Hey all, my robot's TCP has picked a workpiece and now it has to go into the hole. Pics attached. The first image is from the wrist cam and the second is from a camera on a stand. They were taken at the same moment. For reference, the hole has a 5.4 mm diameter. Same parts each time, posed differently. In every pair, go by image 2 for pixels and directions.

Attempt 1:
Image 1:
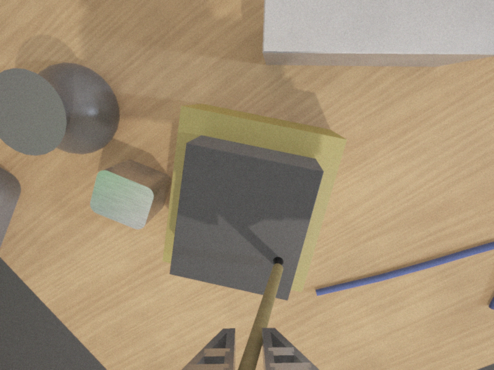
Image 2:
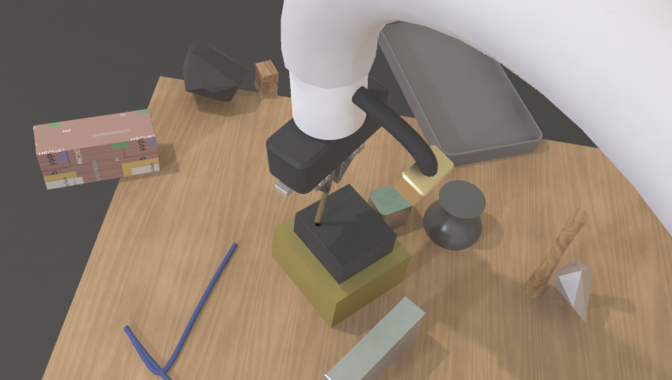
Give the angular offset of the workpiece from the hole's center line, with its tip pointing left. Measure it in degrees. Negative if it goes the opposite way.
5
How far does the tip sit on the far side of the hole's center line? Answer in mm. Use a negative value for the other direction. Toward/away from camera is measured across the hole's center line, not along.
1
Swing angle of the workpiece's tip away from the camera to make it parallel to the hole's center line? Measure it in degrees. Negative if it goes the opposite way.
8
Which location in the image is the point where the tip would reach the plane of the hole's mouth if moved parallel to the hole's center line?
(317, 223)

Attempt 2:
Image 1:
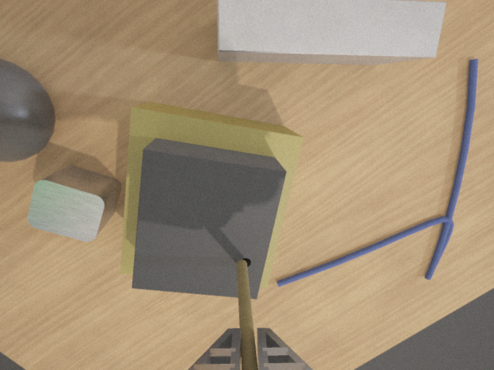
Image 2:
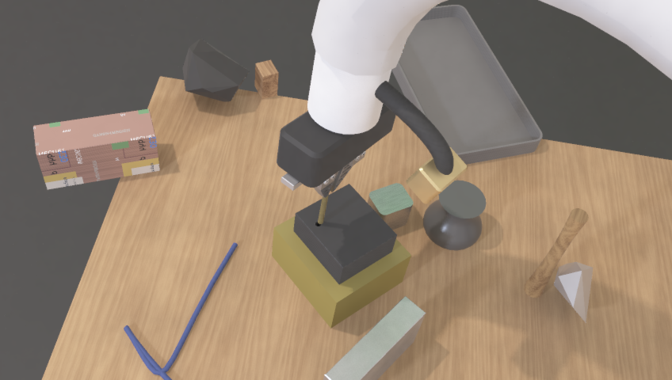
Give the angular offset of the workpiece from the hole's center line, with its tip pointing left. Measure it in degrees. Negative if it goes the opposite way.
1
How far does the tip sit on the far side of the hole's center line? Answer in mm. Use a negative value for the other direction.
1
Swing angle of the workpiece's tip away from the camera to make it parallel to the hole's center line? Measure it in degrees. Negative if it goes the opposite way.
2
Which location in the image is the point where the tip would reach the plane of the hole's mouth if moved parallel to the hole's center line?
(320, 223)

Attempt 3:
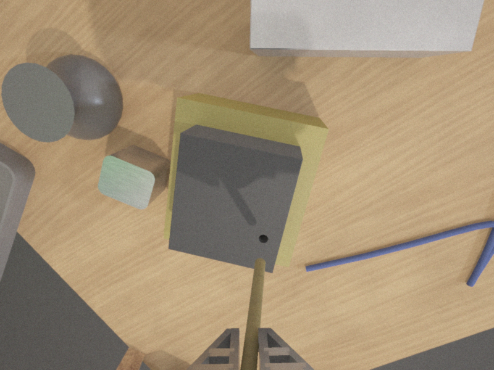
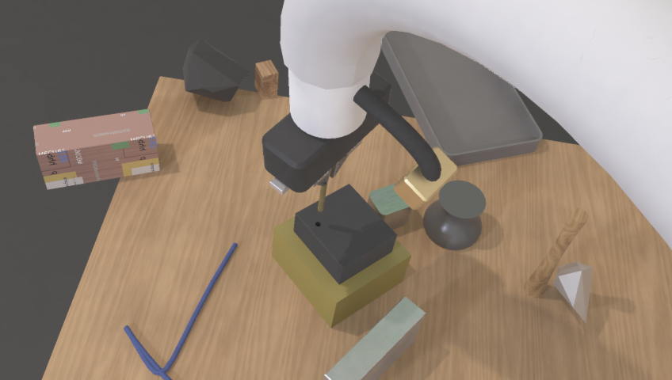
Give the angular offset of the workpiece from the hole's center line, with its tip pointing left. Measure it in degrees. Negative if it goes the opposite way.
0
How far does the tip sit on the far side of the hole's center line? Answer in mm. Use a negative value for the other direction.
0
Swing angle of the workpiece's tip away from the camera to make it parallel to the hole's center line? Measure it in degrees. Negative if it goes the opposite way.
-1
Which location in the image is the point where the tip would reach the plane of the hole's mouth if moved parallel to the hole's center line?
(318, 224)
